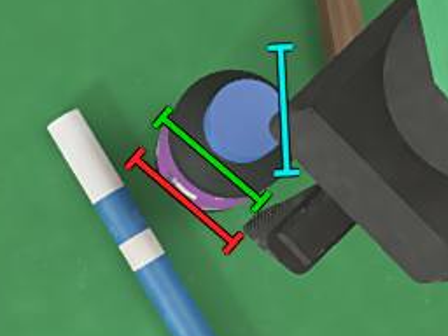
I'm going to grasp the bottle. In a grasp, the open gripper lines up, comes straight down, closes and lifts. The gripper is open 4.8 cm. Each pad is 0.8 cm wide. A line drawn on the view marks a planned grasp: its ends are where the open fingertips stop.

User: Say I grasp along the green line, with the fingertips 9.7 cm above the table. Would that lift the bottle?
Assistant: No
